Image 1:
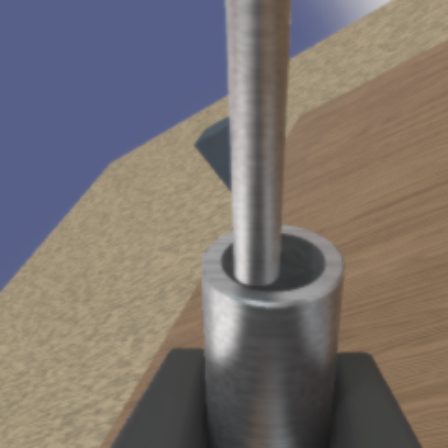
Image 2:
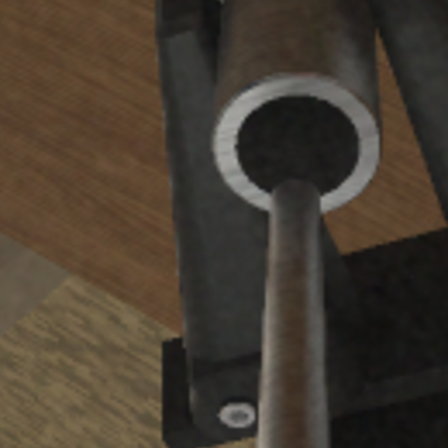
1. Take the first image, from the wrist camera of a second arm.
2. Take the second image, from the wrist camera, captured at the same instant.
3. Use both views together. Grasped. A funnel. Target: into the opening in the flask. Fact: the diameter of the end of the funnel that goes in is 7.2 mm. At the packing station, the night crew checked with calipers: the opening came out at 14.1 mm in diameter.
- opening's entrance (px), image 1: (273, 260)
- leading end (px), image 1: (256, 272)
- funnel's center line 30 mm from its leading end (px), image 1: (258, 37)
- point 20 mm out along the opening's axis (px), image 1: (276, 121)
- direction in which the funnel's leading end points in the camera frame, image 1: [-0.02, 0.80, 0.60]
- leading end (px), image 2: (295, 199)
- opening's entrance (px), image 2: (297, 148)
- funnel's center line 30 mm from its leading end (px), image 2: (293, 378)
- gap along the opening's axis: 2 mm
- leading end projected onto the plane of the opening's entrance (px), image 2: (295, 190)
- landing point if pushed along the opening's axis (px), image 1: (256, 283)

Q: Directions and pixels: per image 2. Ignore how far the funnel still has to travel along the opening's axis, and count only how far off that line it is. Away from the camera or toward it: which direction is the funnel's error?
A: Away from the camera.

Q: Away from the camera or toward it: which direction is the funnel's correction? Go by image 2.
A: Toward the camera.

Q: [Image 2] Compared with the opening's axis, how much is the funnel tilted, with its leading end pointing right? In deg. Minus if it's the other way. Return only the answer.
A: 0

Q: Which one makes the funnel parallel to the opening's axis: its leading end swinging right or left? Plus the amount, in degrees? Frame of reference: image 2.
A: 0 deg

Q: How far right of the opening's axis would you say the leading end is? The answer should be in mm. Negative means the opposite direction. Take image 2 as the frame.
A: 0
